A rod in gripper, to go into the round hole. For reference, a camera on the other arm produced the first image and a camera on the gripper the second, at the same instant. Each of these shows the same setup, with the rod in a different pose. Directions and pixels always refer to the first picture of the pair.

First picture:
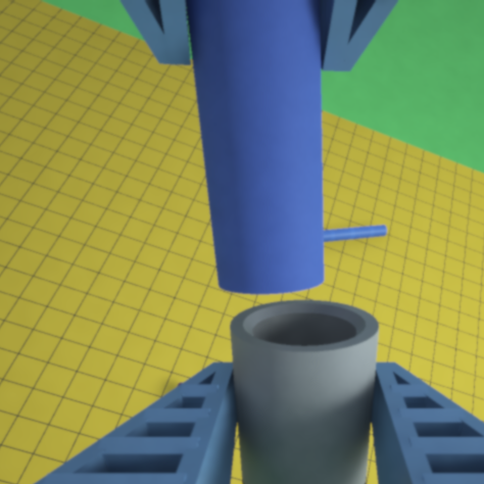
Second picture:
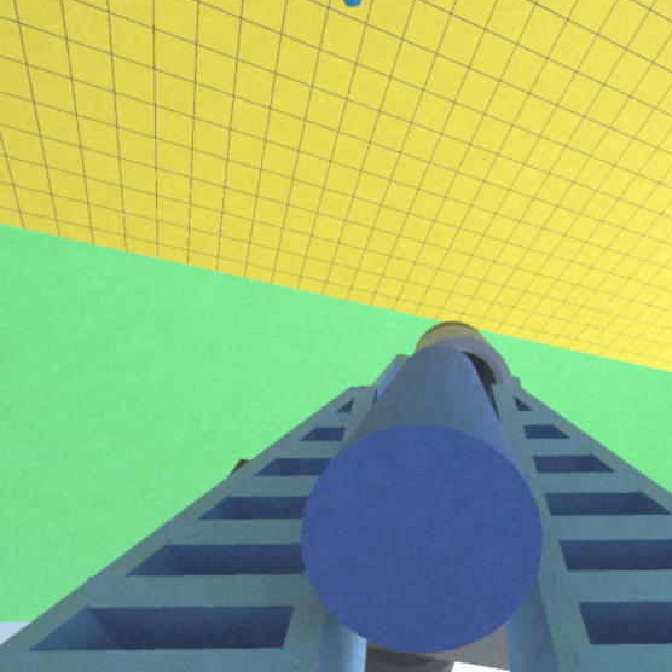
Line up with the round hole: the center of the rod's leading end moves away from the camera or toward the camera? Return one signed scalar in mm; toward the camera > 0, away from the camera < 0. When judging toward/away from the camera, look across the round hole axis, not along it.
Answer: 2.1
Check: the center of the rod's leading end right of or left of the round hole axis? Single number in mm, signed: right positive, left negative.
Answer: -6.3
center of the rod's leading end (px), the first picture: [271, 281]

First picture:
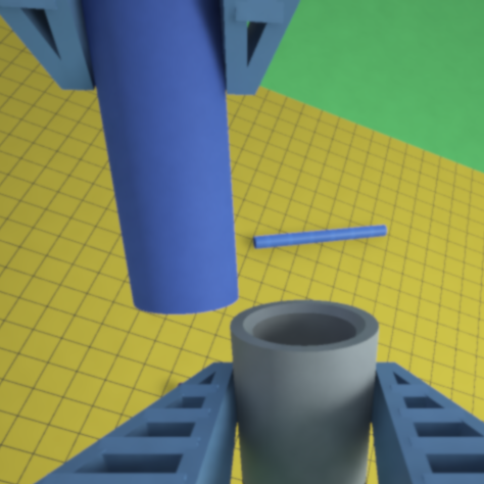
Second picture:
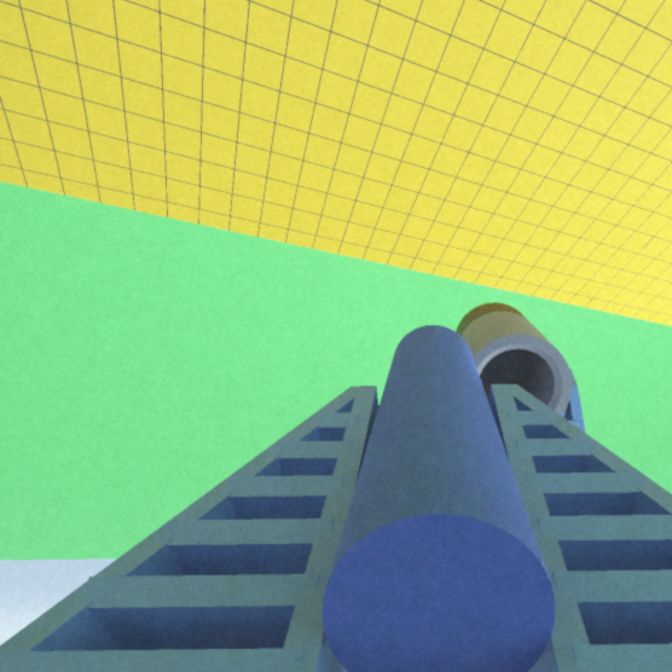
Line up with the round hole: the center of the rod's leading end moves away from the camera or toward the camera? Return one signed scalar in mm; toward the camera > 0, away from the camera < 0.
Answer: 6.3
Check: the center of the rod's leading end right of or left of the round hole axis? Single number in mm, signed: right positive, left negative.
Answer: -22.6
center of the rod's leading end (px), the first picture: [187, 298]

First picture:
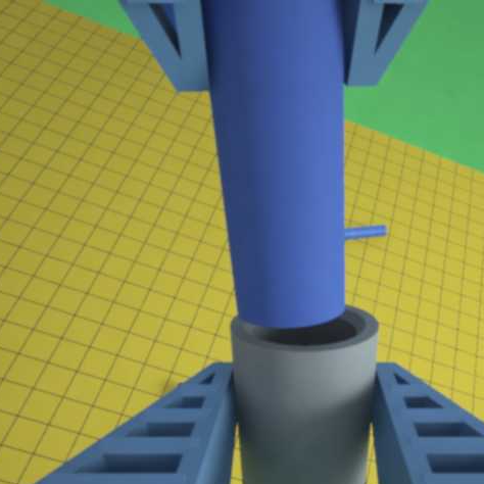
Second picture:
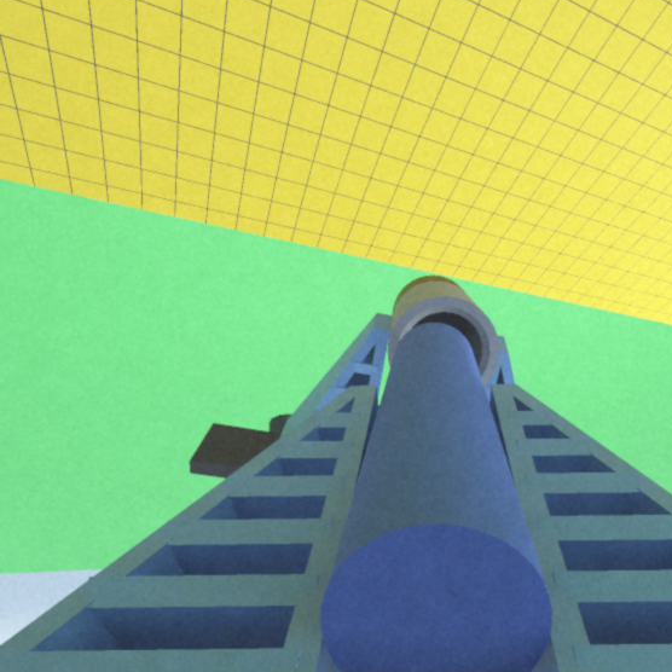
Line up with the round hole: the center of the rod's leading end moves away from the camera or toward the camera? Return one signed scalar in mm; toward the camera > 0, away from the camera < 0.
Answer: -2.0
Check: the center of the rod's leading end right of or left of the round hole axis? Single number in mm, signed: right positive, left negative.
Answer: -2.5
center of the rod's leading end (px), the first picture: [291, 308]

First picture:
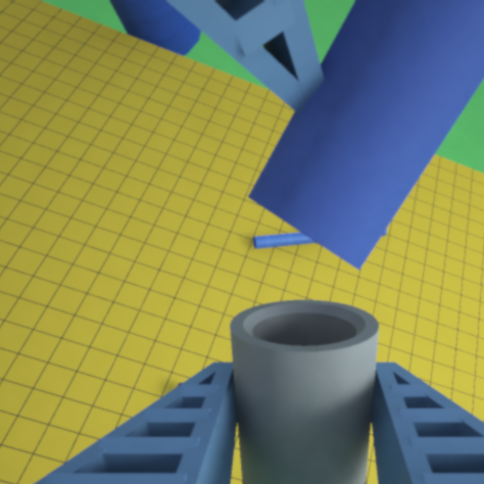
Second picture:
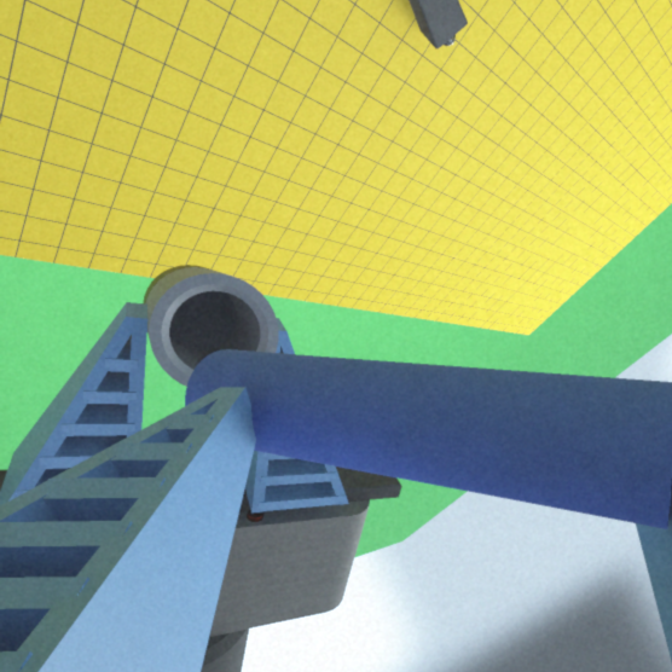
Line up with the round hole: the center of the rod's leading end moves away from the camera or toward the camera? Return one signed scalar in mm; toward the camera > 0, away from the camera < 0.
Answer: -10.6
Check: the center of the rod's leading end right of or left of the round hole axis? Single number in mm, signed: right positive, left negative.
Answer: 0.0
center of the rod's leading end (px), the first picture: [304, 234]

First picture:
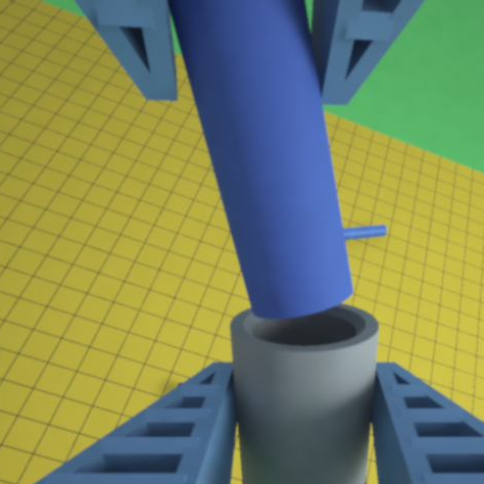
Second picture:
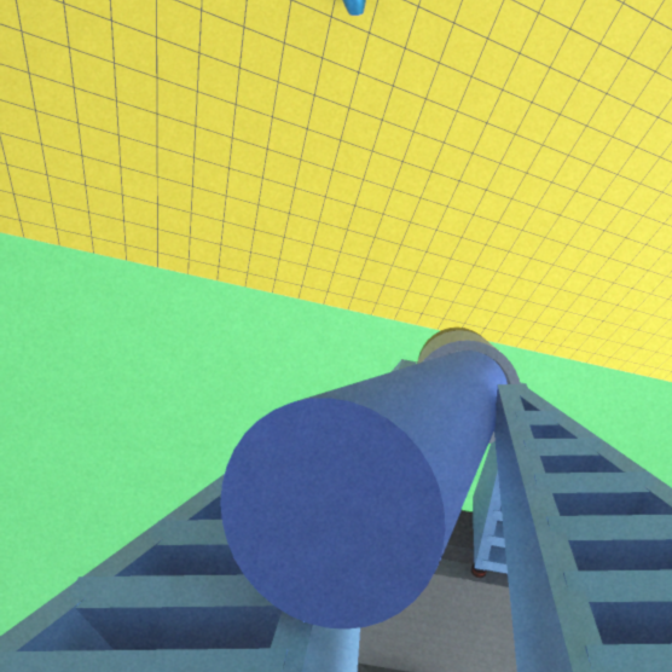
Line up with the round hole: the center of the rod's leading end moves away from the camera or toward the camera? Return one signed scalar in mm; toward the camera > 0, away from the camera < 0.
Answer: 2.1
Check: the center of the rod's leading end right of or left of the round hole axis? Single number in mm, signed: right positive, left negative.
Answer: -0.4
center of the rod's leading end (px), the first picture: [302, 299]

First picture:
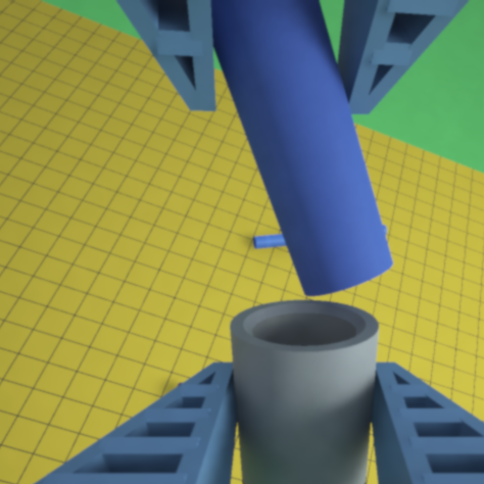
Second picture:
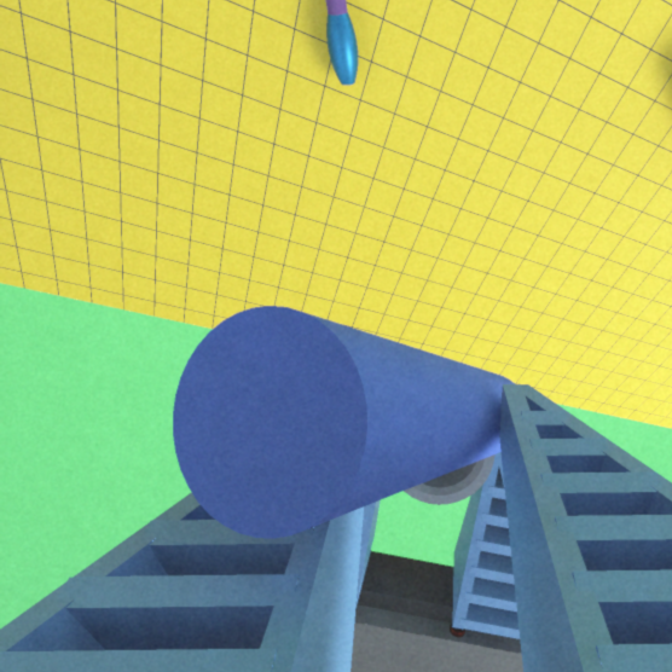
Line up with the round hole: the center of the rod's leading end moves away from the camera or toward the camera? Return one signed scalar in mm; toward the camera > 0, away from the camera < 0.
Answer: 13.5
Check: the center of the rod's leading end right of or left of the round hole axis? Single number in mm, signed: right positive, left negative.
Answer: 8.6
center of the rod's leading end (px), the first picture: [347, 277]
